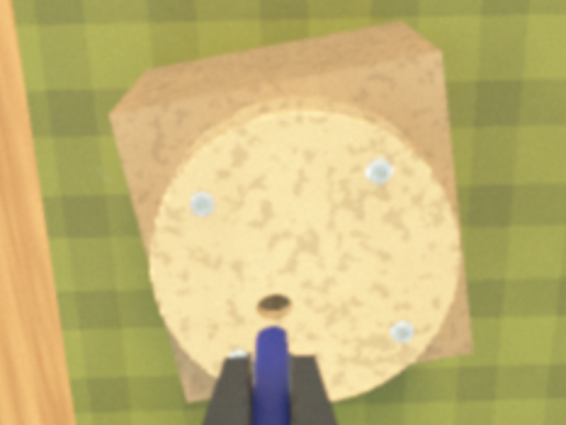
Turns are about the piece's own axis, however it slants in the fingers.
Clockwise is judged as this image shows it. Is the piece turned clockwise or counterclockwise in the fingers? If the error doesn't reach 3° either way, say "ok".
Counterclockwise
